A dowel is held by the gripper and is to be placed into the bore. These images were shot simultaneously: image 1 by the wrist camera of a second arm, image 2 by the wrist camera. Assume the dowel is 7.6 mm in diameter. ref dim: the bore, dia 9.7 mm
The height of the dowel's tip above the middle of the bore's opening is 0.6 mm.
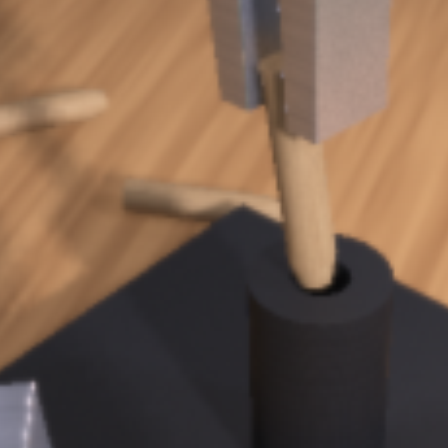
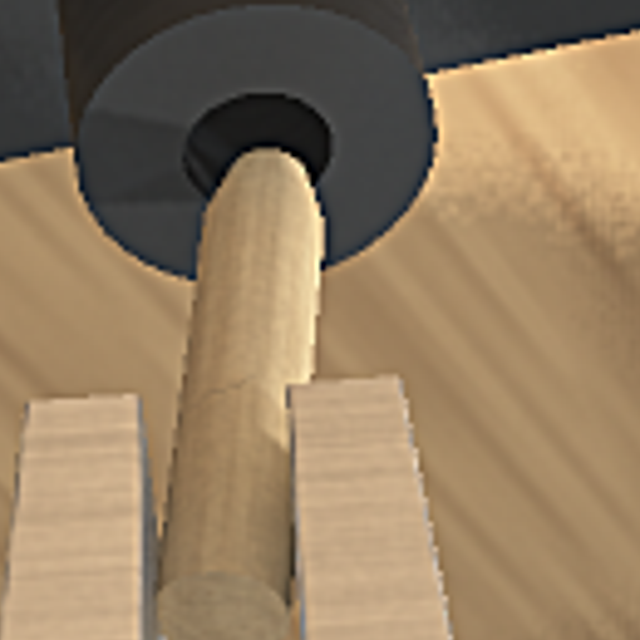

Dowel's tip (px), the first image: (315, 280)
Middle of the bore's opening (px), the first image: (321, 276)
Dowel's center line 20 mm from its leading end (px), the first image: (299, 166)
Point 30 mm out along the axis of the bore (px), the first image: (324, 115)
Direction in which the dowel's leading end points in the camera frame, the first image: [0.09, 0.82, 0.56]
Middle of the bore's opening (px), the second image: (258, 151)
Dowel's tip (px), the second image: (268, 179)
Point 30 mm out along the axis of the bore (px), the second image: (322, 493)
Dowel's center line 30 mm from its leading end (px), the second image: (231, 525)
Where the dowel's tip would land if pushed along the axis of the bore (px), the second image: (267, 172)
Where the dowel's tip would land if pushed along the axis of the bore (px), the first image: (315, 283)
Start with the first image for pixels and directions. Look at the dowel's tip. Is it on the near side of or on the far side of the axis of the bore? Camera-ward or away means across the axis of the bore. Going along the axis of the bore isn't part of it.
Near side
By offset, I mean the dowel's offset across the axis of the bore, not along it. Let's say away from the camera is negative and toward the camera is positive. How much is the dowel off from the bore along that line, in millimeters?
+2 mm
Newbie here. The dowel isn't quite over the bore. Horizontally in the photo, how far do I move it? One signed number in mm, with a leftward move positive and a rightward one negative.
-1 mm
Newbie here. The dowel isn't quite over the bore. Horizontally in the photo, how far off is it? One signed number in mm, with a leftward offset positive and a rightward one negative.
+1 mm
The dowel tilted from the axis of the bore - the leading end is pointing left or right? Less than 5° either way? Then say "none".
Right
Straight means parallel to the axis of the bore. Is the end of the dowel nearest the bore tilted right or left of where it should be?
right
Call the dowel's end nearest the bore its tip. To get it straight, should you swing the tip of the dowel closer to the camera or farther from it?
farther
